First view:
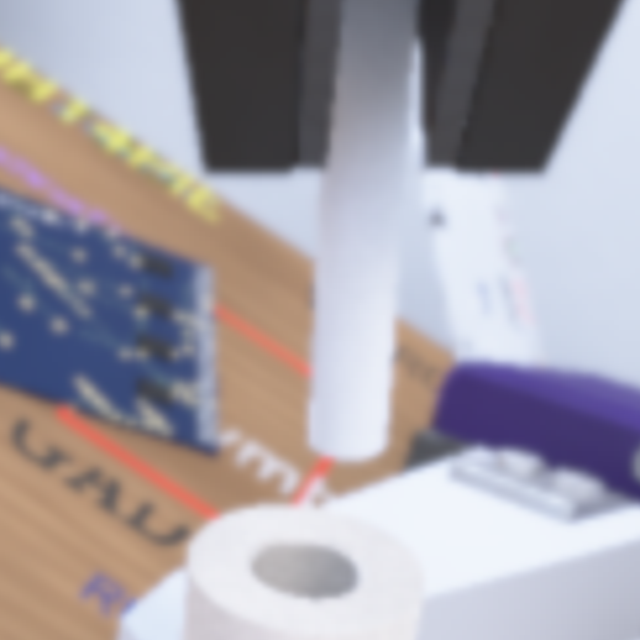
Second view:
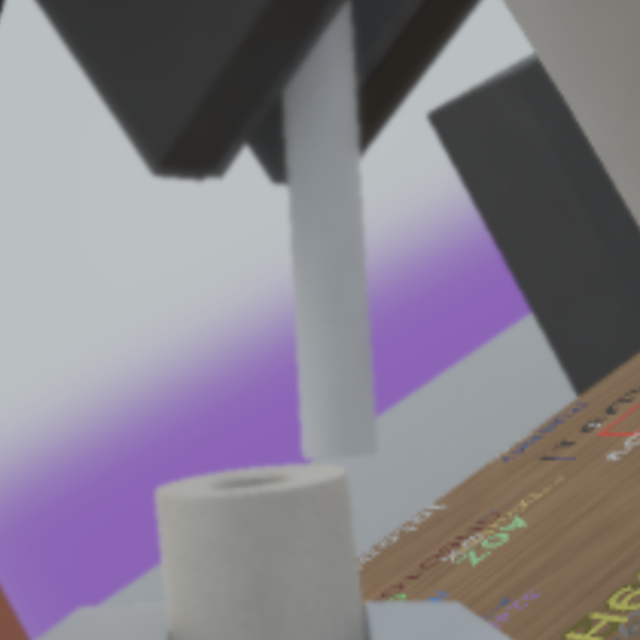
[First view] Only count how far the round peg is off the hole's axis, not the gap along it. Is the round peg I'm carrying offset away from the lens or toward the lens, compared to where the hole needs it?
It's offset away from the lens.
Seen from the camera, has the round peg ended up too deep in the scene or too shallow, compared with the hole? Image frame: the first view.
Too deep
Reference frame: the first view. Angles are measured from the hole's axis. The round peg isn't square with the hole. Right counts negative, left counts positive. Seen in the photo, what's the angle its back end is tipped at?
4.9°
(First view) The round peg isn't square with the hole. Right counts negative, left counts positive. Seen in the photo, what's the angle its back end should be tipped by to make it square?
-4.9°
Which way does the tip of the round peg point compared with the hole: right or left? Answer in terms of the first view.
Right
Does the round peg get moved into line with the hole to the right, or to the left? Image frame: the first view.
left
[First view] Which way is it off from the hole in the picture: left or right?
Right
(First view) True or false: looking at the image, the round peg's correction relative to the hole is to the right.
False
